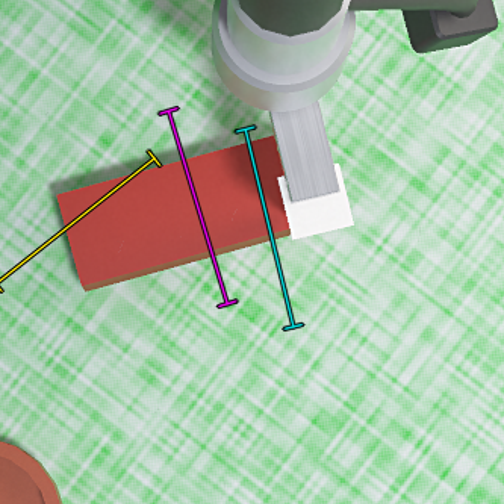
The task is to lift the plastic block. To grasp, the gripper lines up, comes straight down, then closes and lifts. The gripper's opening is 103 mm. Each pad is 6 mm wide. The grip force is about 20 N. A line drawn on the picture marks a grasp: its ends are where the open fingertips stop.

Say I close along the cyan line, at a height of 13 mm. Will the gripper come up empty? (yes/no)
no
